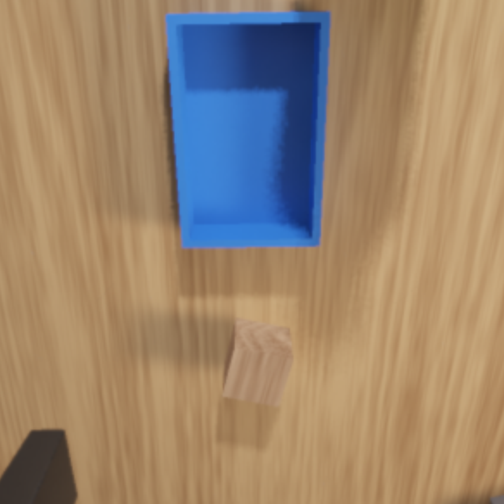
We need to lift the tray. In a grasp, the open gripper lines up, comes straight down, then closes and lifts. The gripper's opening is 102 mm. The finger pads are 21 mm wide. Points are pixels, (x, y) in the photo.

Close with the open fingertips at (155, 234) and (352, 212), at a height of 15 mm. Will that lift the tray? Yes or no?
Yes
